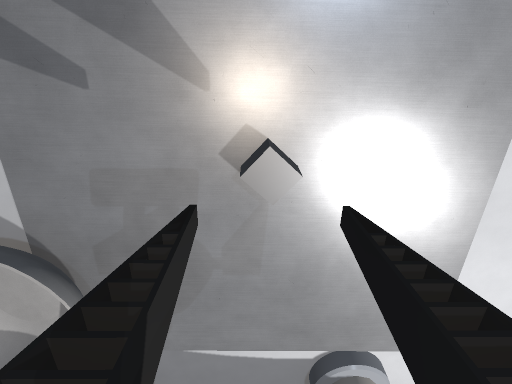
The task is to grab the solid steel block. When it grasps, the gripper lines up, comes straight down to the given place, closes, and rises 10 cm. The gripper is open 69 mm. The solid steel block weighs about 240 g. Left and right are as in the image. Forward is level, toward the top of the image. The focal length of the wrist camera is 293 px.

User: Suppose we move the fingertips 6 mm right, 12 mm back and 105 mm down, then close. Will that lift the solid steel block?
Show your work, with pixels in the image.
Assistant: Open fingertips: [227, 167] and [311, 168]
Their height above the table: 4 mm
Way in: clear.
The fingers overlap it by 22 mm from their tips.
Width at the pads: 47 mm
Once gripped, the pads press on it head-on.
Weight: about 240 g
Center of mass: [270, 171], 1 mm horizontally from the middle of where it's gripped
The pads can hold that.
Answer: Yes
